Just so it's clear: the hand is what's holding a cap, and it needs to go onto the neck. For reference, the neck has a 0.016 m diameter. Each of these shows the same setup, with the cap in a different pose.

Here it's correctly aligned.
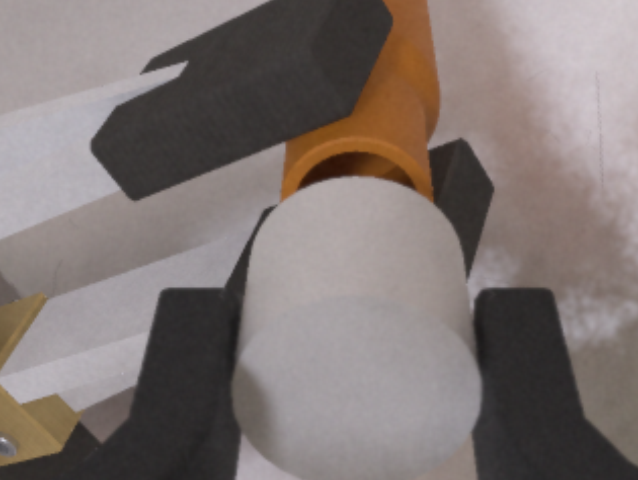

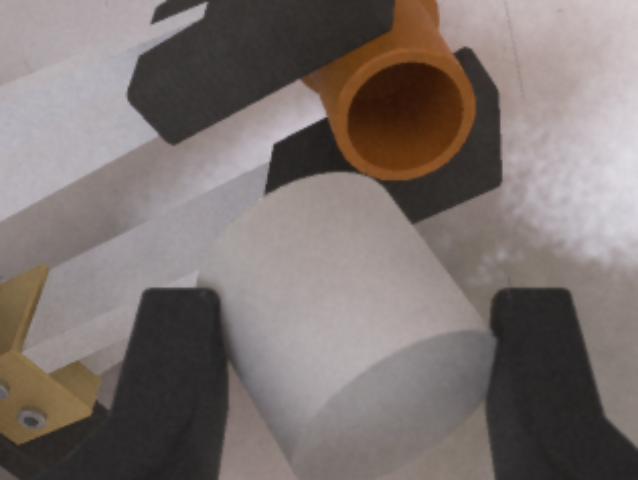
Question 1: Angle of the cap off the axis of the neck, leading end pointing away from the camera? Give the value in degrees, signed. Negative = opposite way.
-21.4
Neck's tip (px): (405,118)
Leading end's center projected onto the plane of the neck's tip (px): (264,138)

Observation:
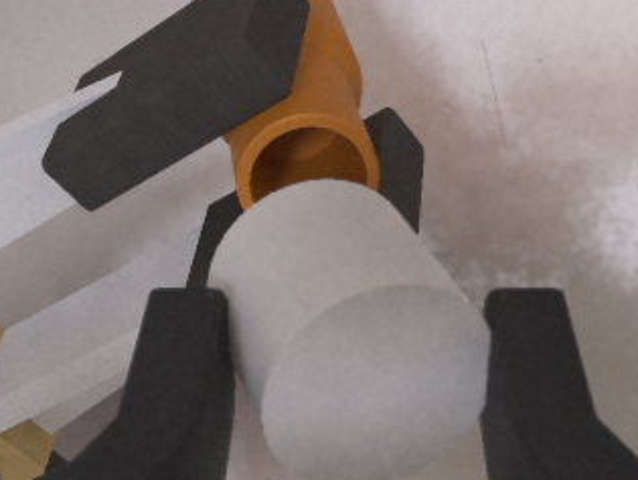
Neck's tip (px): (308,181)
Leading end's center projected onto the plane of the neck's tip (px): (287,177)

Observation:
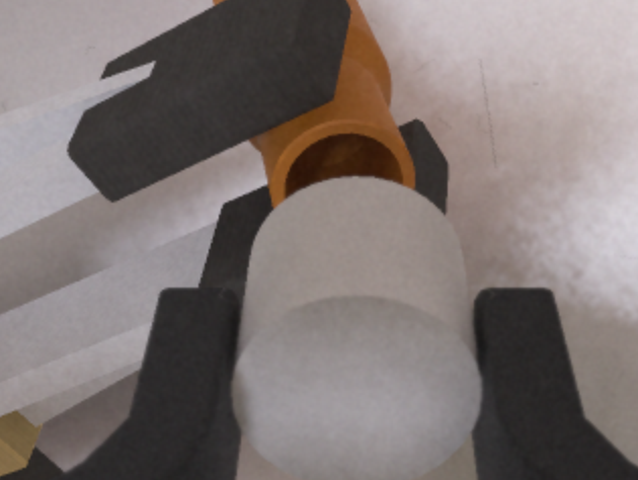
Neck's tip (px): (344,188)
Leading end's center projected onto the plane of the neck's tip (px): (329,182)

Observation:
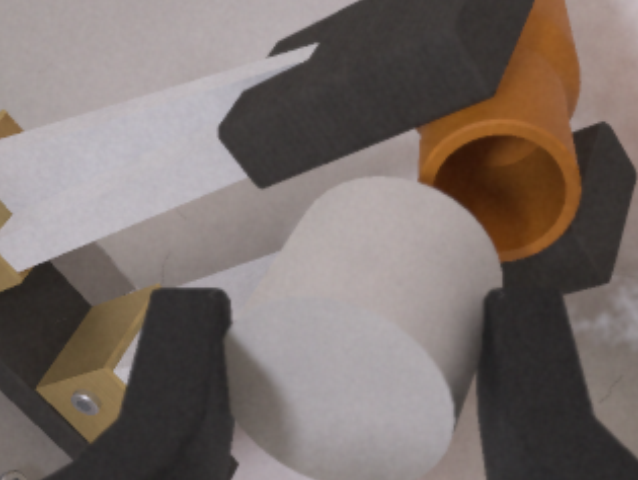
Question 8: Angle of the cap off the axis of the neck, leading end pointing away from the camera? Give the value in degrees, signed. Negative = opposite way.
-1.0
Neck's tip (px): (498,195)
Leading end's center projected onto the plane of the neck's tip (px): (400,225)

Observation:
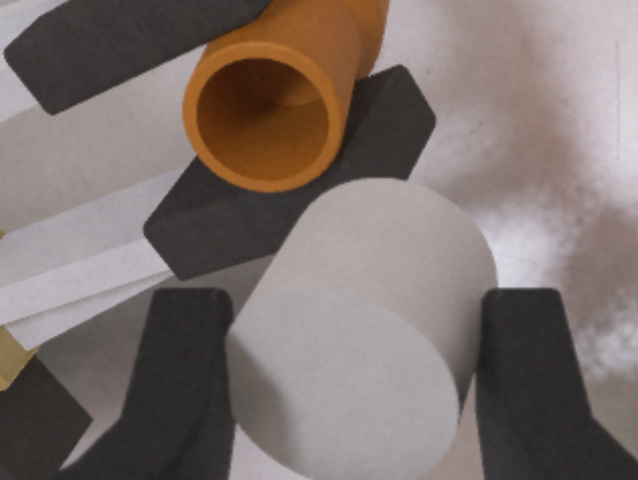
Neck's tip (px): (262,121)
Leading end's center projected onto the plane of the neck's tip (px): (398,219)

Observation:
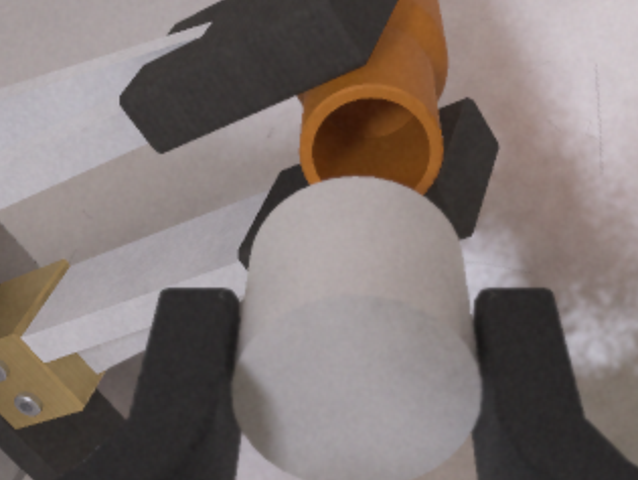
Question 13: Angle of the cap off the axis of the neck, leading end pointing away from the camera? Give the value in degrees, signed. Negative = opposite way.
-1.2
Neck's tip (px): (371,153)
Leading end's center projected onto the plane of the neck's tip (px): (356,166)

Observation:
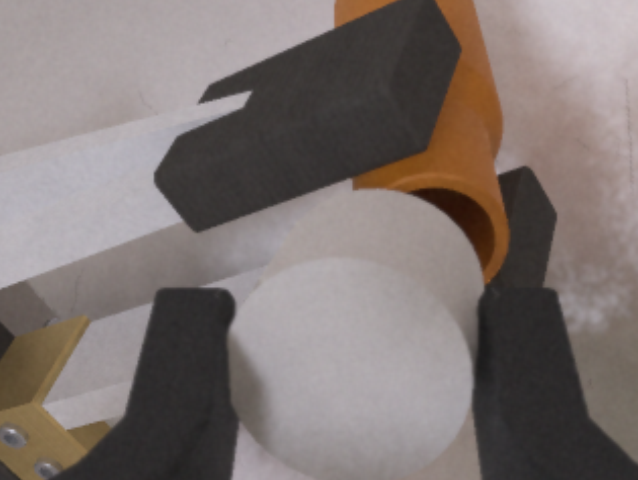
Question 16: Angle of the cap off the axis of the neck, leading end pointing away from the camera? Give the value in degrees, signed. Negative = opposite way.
+13.7
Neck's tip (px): (431,243)
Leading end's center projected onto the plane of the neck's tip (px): (376,245)
